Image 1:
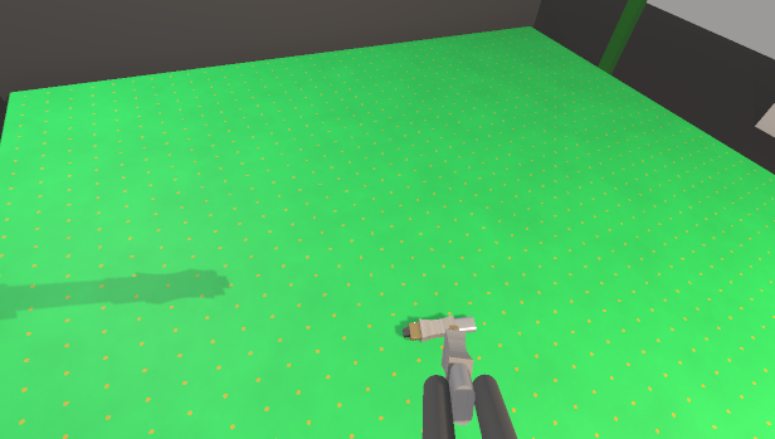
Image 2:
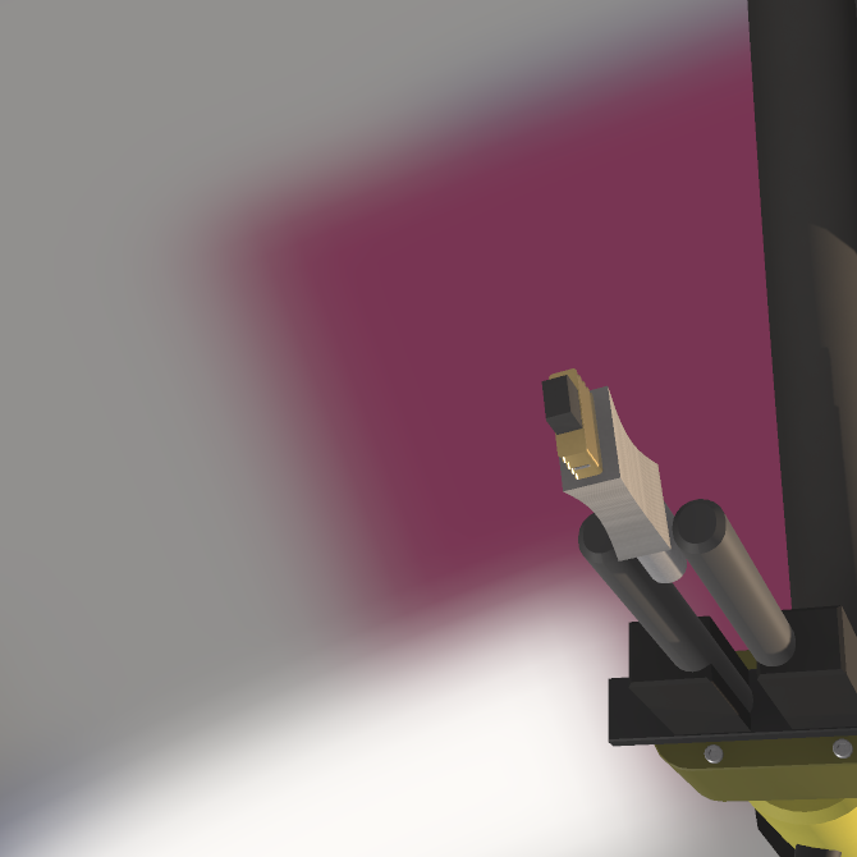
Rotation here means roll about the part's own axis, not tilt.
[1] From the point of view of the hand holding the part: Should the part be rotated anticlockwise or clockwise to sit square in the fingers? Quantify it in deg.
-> 7° anticlockwise
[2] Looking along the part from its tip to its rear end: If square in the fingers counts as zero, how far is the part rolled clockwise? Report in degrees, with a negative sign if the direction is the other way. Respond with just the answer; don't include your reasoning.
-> -7
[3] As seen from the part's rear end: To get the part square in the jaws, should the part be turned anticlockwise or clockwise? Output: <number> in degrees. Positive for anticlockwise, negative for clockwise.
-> 7
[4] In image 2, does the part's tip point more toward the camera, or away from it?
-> Toward
